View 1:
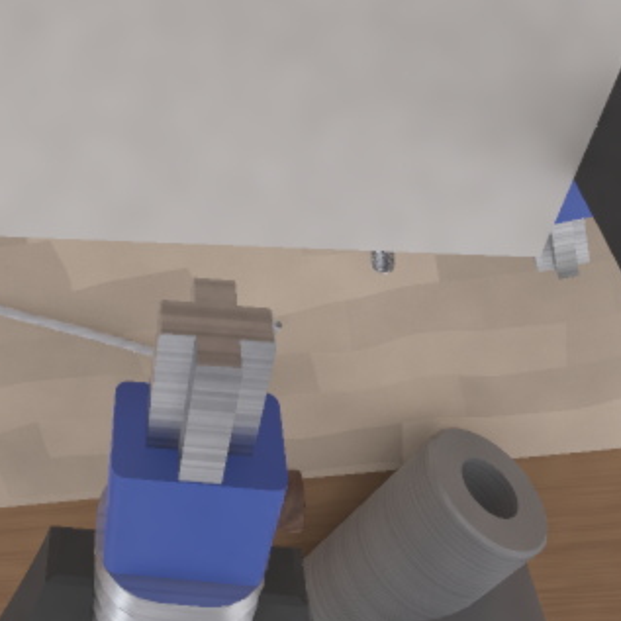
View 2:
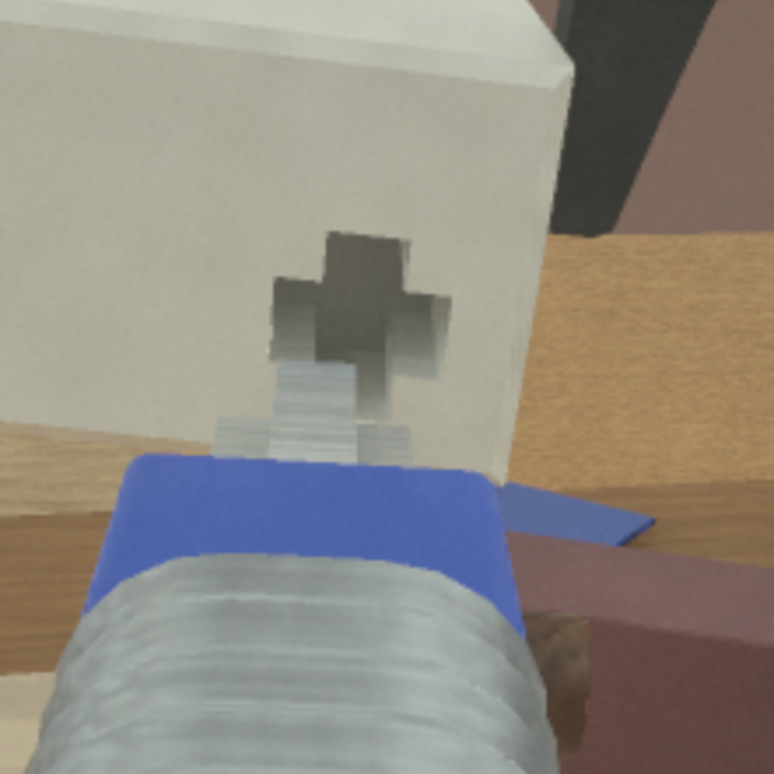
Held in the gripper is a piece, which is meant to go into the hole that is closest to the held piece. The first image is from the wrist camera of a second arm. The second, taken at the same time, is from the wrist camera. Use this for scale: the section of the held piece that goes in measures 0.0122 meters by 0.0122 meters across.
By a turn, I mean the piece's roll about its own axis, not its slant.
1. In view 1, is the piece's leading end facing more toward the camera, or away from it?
Toward
